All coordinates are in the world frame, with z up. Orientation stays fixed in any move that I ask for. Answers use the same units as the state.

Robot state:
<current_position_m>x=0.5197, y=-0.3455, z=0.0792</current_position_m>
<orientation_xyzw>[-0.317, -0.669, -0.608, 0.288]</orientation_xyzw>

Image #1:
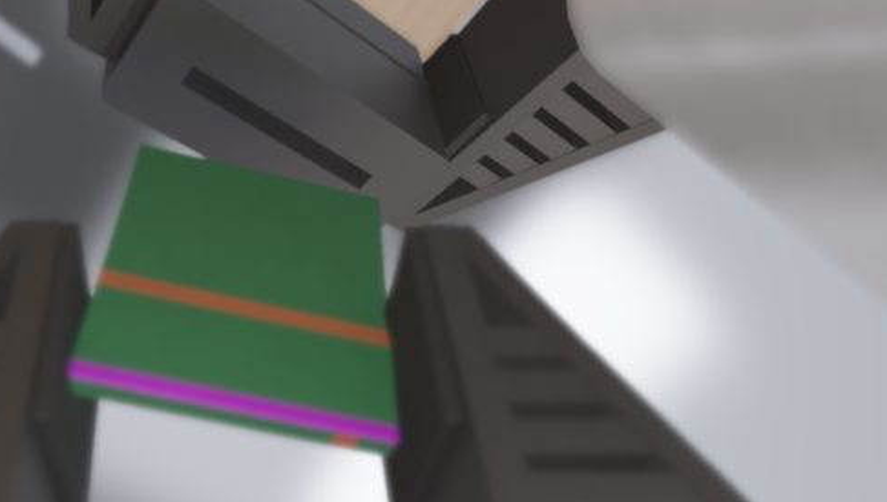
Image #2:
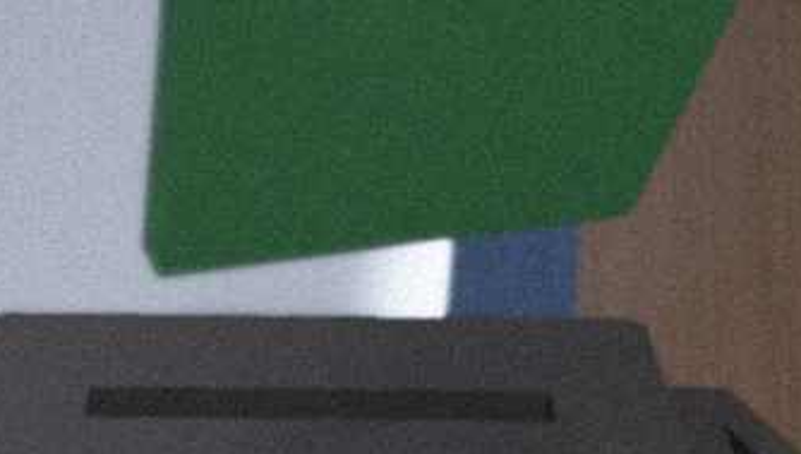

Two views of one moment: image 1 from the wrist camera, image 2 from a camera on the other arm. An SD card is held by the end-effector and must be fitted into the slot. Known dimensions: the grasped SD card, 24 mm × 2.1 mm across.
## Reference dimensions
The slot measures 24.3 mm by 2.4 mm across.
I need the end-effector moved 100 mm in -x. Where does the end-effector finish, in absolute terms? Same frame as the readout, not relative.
x=0.4197, y=-0.3455, z=0.0792
